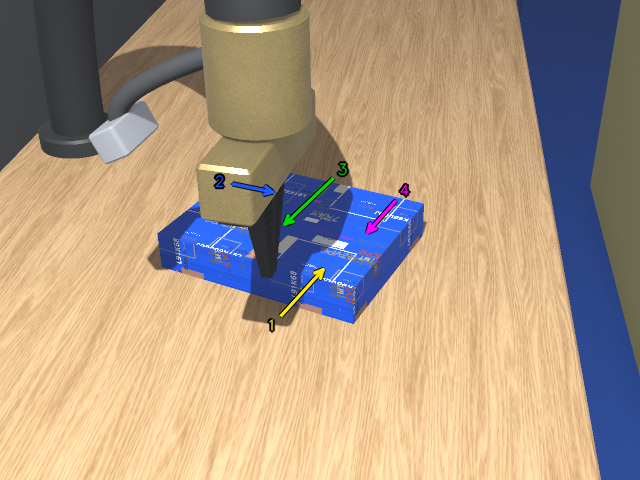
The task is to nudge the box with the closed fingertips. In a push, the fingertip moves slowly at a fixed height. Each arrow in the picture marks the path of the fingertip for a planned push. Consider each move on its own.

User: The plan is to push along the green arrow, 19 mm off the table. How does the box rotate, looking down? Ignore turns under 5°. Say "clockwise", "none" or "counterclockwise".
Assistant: counterclockwise

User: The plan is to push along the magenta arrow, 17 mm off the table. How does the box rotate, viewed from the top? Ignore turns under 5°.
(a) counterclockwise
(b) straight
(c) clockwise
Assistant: c

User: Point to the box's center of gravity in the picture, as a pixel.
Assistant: [294, 234]

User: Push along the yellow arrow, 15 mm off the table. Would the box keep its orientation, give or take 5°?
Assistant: No.
